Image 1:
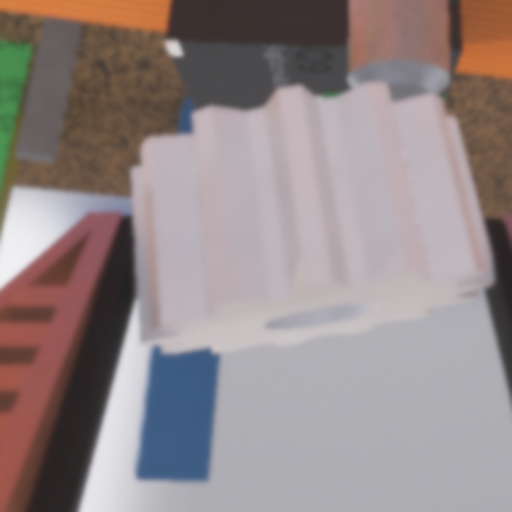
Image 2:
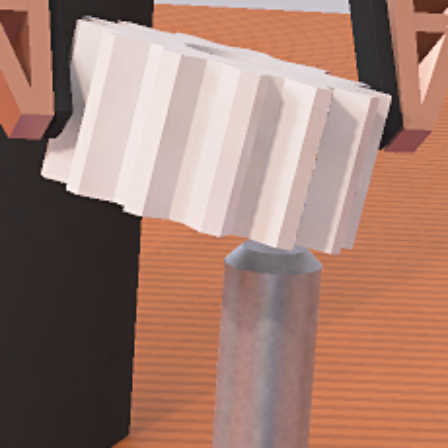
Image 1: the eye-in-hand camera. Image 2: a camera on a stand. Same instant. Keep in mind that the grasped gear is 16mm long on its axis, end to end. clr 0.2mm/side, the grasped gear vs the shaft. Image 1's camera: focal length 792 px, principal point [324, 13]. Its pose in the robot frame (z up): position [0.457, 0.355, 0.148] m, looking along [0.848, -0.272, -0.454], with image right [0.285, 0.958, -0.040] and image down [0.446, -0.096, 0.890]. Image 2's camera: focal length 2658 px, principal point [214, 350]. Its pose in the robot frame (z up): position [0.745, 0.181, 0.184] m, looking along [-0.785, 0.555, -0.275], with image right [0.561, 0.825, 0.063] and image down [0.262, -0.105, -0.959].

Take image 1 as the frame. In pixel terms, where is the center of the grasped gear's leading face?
[297, 152]
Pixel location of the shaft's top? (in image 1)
[398, 96]
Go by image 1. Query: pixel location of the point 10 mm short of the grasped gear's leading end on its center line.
[312, 252]
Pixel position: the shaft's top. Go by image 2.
[274, 246]
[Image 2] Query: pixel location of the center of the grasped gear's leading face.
[196, 209]
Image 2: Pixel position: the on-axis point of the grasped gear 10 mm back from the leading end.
[220, 112]
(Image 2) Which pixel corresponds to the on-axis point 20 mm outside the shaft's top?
[288, 55]
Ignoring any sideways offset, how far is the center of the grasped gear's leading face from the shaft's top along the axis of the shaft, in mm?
5 mm
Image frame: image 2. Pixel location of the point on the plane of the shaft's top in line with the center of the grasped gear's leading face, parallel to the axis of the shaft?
[193, 256]
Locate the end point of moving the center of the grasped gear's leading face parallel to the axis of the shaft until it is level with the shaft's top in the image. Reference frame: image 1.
[299, 105]
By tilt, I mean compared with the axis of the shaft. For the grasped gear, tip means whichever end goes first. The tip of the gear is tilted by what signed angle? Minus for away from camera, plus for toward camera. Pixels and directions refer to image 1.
-2°
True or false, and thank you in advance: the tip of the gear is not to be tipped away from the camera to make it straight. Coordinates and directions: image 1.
True
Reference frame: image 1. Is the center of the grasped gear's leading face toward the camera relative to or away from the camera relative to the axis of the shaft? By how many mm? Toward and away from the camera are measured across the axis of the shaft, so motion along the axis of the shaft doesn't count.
Away, 4 mm
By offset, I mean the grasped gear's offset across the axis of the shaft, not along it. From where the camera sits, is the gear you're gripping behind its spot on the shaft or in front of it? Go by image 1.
Behind
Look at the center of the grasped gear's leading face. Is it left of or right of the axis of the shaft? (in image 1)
Left
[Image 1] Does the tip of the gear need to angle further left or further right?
Further right
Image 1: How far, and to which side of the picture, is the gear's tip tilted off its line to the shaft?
12° to the left
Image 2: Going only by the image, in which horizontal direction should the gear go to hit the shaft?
Rightward
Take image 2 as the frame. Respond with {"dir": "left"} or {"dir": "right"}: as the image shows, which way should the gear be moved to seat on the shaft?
{"dir": "right"}
